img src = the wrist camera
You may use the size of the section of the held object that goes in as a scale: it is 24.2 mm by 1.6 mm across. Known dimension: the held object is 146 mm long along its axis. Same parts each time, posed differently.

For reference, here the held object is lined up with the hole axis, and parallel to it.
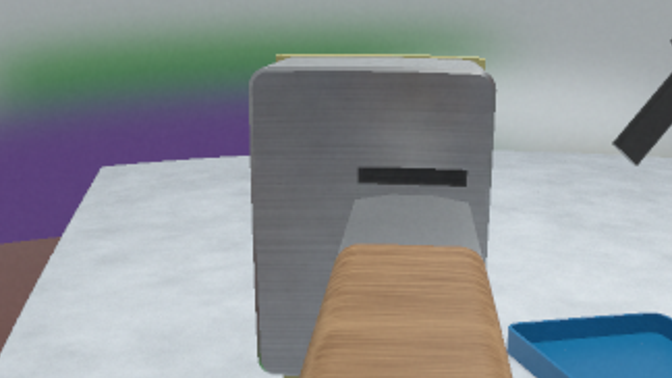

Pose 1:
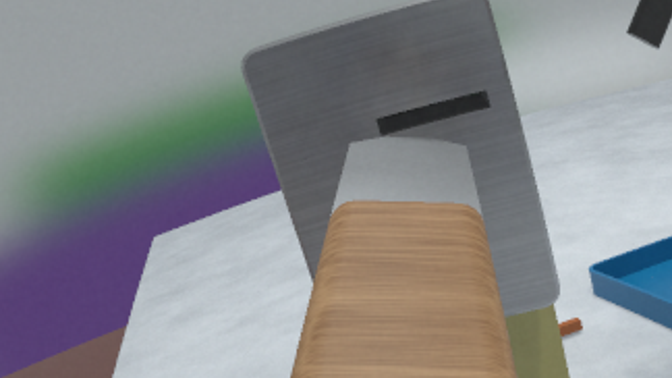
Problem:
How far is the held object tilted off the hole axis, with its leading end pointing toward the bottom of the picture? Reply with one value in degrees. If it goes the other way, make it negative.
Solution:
-6
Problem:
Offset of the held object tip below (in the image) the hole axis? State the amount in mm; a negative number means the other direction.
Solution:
4
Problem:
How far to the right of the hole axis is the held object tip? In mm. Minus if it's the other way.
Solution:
-6

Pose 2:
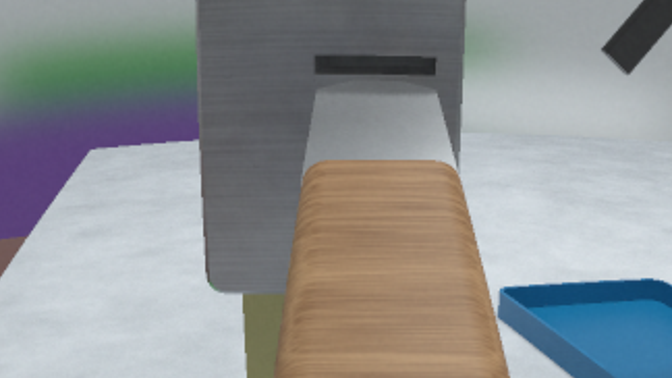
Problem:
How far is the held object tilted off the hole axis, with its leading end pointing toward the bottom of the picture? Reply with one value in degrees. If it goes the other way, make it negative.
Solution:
-11
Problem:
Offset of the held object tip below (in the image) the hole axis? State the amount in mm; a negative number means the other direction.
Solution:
3
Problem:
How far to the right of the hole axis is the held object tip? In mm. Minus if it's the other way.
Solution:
1

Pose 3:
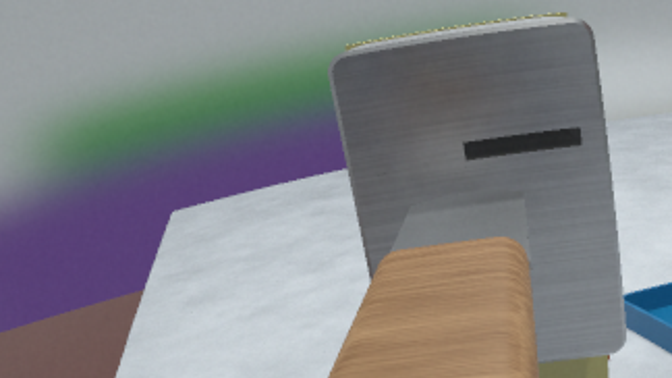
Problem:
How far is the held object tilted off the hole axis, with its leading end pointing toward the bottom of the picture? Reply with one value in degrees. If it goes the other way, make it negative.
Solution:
0
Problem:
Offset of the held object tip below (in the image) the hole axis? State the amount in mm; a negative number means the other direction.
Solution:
11
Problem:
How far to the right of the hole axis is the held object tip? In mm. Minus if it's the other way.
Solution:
-12

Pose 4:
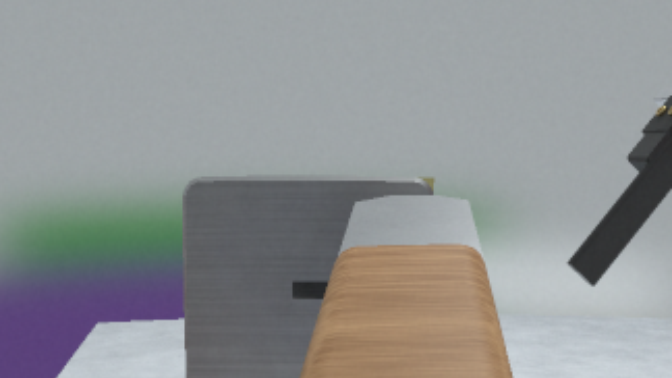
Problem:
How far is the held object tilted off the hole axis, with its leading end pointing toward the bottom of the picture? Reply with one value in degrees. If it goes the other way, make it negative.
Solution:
-11
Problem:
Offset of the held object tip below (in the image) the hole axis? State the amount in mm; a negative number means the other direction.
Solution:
-23
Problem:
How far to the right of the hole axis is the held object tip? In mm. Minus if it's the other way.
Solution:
15

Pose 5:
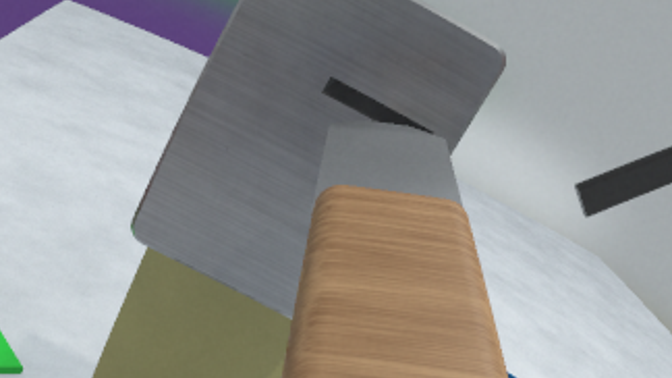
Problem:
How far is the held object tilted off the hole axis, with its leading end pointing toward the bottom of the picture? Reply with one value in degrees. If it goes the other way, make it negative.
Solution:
-7
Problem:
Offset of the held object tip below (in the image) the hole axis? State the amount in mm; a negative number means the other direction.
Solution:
1
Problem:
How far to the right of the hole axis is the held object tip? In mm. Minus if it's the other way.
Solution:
2

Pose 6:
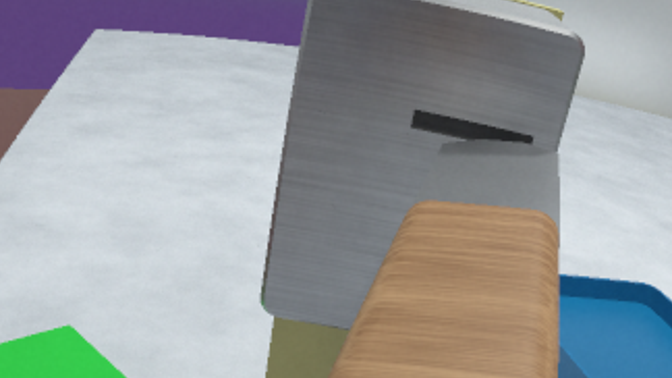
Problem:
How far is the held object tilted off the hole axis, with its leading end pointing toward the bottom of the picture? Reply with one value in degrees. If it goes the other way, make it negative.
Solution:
0
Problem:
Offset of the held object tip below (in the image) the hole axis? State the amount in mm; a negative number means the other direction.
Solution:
1
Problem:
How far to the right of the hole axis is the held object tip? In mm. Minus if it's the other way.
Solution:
6

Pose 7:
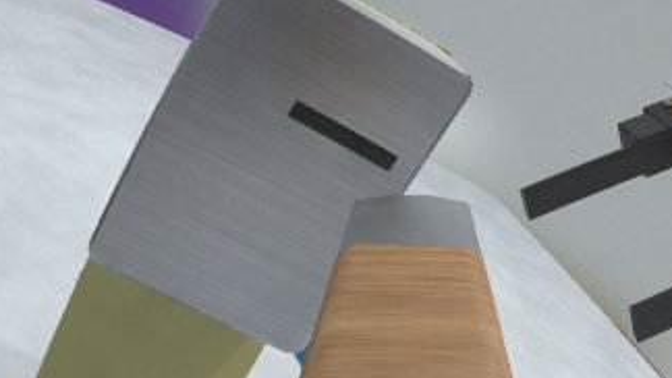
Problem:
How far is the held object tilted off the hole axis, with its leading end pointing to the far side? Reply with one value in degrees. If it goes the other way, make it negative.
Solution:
7
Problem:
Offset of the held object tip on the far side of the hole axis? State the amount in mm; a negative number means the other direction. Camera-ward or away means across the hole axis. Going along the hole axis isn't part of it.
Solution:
16
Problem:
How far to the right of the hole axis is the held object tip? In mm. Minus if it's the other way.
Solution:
10
